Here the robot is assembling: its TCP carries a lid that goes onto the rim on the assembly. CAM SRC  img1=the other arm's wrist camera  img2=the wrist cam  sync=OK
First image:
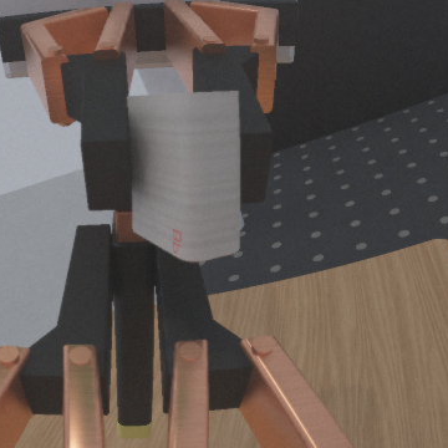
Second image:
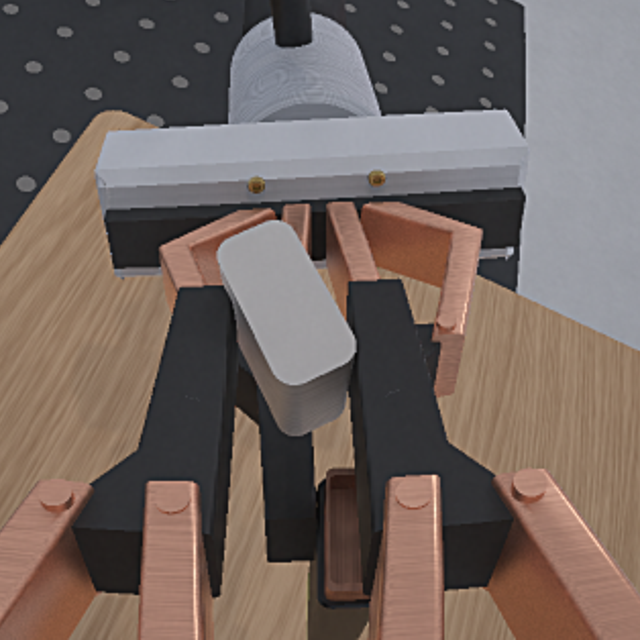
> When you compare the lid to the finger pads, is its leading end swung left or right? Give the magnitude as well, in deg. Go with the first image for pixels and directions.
0°
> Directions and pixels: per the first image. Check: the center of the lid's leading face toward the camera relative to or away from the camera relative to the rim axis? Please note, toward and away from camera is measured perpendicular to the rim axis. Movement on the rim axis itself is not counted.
toward
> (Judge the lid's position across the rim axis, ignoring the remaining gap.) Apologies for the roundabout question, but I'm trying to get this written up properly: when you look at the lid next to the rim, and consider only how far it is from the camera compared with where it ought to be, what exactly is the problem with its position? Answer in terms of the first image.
It's too close to the camera
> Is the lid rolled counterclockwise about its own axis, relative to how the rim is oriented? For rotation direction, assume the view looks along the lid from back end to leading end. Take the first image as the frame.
yes
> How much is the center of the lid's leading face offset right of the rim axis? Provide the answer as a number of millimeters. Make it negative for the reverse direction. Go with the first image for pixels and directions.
+12.4
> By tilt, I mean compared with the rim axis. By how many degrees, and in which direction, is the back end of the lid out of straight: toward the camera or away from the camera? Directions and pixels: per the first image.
9°, away from the camera
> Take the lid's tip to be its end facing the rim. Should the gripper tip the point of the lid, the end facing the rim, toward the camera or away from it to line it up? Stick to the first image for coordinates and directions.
Away from it
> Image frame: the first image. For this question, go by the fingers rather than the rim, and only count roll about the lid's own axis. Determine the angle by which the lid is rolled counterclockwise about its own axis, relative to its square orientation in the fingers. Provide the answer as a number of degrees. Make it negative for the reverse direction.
+25
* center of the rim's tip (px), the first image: [131, 197]
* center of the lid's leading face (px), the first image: [182, 239]
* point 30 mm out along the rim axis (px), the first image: [125, 92]
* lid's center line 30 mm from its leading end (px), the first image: [178, 99]
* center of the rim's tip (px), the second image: [352, 527]
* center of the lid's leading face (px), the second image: [287, 365]
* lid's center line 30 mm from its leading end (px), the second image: [284, 301]
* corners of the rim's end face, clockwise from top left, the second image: [325, 468], [374, 466], [379, 589], [327, 591]
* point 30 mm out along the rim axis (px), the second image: [366, 466]
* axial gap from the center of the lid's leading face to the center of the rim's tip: 2.4 mm
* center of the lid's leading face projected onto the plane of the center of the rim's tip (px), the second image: [287, 371]
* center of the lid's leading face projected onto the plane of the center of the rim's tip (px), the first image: [182, 249]
